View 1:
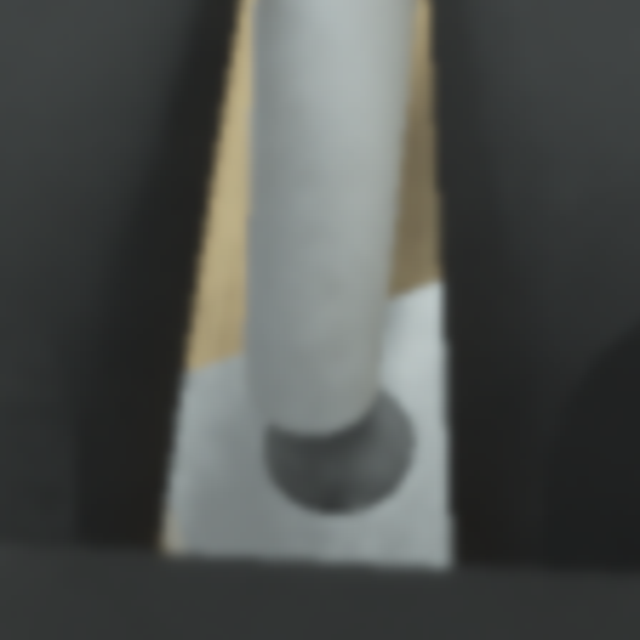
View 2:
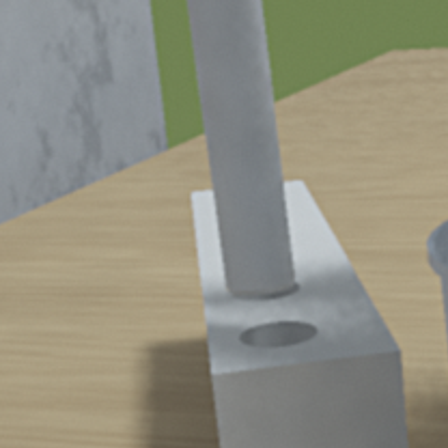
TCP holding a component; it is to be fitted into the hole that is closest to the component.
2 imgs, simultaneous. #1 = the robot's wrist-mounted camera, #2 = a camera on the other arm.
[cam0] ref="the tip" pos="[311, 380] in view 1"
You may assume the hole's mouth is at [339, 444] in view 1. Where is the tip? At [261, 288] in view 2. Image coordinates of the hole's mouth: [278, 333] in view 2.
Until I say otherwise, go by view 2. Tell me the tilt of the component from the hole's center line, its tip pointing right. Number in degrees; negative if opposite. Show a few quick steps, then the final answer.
Tip at [261, 288]
30 mm back along its center line: [239, 120]
If it were straight, that would be at [244, 121]
The difference has a component of 4.4 px left
At about 5.79 px/mm, that's 4.4 / 5.79 = 0.8 mm
Its tail end leans asin(0.8 / 30) = 2° that way, so its tip points right
So: 2

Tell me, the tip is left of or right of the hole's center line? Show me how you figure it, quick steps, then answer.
Tip at [261, 288], hole at [278, 333]
Gap along the axis ≈ 9.4 mm
Pushed straight in, it lands at [266, 337]
Its miss has a component of 12.3 px left
Scale that way ≈ 5.51 px/mm
Offset = 12.3 / 5.51 = 2.2 mm
So: Left

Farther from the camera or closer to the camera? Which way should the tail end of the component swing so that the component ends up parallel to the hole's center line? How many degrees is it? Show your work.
If it were straight, the component would be seen about 73° from end-on
It's seen about 80° from end-on
Its tail end leans 80 - 73 = 7° farther from the camera, so its tip points closer to the camera
So: Closer, 7°
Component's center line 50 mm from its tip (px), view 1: [333, 29]
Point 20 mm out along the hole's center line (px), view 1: [326, 337]
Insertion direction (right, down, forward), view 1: [0.04, 0.67, 0.74]
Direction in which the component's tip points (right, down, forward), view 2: [0.12, 0.98, 0.18]
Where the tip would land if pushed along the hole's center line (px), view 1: [317, 429]

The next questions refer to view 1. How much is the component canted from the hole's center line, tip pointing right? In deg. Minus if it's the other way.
-6

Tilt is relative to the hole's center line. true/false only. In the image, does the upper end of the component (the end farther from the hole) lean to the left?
false

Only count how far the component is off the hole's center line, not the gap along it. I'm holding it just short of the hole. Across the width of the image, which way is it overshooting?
To the left.

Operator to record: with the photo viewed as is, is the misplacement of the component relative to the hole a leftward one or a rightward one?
Leftward
